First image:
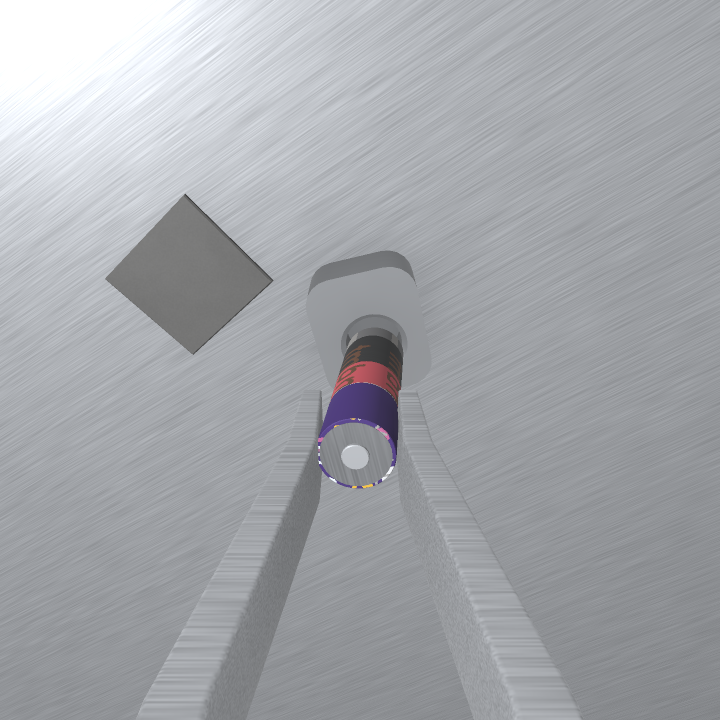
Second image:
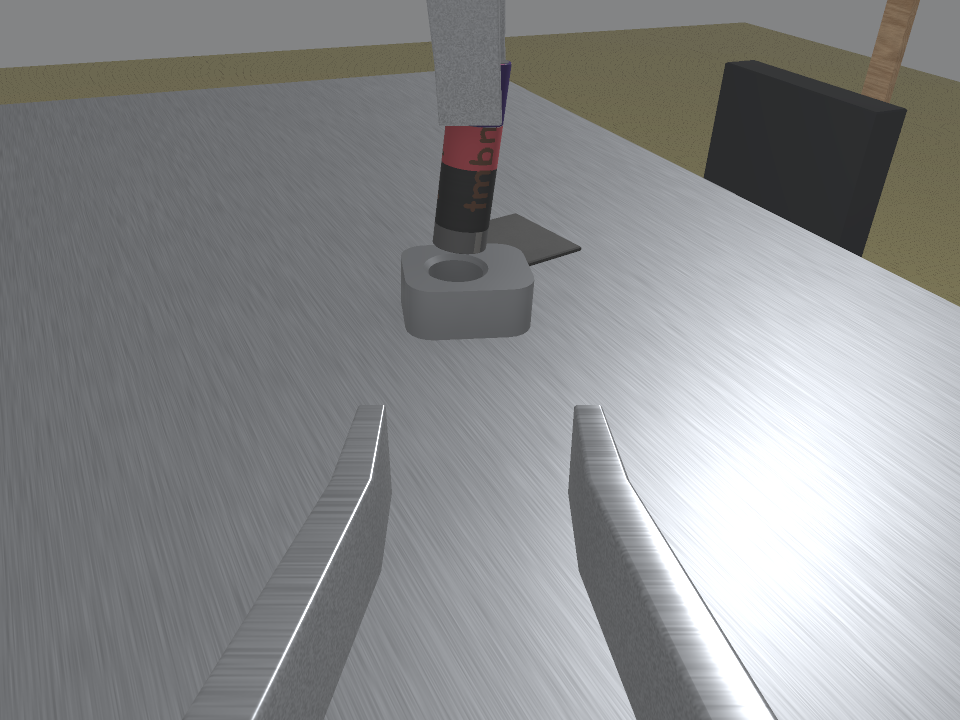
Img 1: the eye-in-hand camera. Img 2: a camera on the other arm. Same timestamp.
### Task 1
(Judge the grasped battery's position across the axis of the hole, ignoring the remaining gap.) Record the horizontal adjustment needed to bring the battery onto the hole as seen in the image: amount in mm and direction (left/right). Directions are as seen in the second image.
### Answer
1.0 mm left
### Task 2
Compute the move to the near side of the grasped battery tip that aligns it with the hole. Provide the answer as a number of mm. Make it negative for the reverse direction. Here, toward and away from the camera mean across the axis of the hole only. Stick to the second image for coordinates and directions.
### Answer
-0.2
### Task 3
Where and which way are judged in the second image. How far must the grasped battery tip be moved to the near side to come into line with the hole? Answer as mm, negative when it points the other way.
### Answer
-0.2
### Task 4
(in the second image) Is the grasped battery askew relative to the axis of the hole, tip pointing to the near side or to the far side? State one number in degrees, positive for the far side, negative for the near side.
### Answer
-5.1
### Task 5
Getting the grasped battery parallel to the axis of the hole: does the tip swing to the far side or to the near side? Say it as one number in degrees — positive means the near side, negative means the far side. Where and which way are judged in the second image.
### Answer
-5.1
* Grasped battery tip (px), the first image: x=375, y=353
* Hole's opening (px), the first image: x=374, y=345
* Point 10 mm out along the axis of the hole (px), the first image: x=374, y=356
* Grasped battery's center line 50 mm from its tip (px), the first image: x=362, y=418
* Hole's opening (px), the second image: x=455, y=267
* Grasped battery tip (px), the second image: x=459, y=245
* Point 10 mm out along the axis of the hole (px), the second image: x=456, y=244
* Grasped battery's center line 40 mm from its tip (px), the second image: x=472, y=142
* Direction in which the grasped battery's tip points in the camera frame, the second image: [-0.13, 0.88, 0.45]
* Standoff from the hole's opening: 9.7 mm
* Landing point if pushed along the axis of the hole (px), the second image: x=458, y=267
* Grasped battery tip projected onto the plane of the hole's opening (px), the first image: x=374, y=342
